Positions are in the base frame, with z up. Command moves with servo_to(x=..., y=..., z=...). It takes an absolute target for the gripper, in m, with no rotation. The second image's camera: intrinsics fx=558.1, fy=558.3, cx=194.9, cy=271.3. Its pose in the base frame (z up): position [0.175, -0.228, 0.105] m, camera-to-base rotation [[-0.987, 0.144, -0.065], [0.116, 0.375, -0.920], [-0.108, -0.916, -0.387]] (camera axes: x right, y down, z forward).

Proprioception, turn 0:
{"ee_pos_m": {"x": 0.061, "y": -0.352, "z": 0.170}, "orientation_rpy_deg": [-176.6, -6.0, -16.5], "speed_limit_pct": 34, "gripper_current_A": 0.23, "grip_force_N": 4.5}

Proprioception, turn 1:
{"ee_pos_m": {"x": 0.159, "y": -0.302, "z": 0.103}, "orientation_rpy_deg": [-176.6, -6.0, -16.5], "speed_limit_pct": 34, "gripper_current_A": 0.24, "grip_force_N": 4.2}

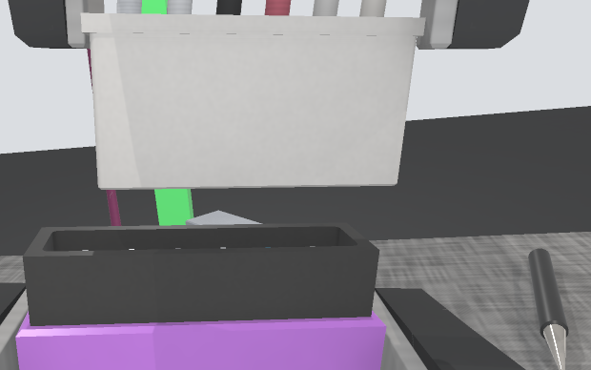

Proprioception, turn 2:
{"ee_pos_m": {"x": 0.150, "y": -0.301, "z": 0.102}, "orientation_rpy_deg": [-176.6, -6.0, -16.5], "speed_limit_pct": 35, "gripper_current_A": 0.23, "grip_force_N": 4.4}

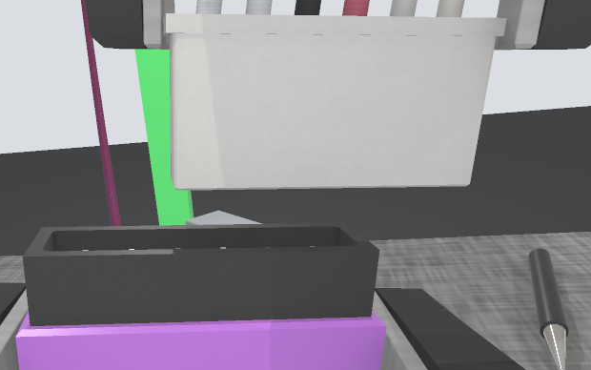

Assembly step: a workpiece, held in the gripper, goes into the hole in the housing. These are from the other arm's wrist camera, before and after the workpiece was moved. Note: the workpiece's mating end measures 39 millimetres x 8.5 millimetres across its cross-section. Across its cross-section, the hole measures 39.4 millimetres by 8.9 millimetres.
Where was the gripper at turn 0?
{"x": 0.061, "y": -0.352, "z": 0.170}
